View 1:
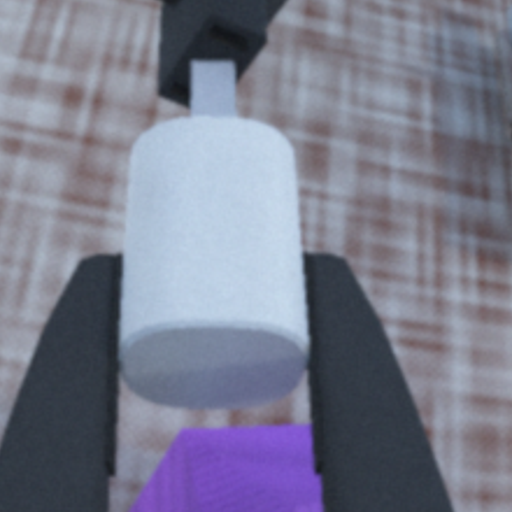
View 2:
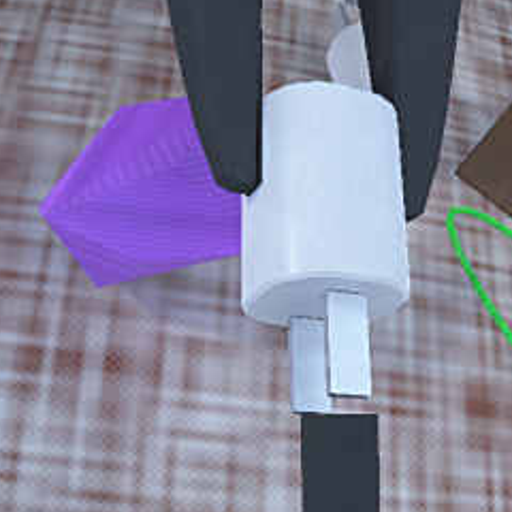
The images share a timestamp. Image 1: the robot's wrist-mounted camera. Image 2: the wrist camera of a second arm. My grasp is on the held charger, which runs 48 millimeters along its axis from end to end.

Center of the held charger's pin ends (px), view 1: (211, 92)
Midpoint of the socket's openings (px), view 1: (211, 67)
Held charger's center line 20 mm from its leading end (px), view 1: (211, 194)
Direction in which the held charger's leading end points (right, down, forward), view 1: [-0.03, -0.76, 0.65]
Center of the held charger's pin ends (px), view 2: (329, 407)
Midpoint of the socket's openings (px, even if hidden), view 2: (339, 420)
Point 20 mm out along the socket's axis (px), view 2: (338, 284)
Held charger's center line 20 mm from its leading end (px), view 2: (324, 278)
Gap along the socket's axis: 2 mm
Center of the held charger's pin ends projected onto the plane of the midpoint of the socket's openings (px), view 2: (329, 422)
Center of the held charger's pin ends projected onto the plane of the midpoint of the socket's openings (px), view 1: (210, 83)
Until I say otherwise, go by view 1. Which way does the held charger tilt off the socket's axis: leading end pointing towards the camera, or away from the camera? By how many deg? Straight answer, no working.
6 deg towards
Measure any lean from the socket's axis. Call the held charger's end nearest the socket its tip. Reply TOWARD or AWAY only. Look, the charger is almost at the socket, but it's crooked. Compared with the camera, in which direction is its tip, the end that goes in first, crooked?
TOWARD
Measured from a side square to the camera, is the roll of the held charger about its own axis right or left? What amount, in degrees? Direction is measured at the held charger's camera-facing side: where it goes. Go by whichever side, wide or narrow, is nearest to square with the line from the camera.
3 deg right
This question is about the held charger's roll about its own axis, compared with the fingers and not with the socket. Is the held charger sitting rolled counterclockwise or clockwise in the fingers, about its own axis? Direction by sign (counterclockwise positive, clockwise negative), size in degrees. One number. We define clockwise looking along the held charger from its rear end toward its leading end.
-3
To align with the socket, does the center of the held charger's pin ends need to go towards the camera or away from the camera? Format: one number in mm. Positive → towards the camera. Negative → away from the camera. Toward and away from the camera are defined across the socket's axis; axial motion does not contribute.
3
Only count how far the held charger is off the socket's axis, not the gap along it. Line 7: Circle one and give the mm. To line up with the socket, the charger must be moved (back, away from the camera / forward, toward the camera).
Forward, toward the camera, 3 mm
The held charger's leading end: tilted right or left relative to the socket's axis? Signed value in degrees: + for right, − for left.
1
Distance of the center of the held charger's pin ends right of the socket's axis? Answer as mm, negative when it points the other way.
0
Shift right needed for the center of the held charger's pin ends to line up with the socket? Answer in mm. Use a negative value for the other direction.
0
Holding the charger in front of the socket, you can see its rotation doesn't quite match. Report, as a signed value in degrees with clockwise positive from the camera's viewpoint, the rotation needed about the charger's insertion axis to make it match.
+27 degrees
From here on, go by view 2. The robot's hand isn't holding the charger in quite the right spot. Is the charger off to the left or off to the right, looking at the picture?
It's off to the left.
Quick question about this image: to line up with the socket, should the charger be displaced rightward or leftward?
It should be displaced rightward.
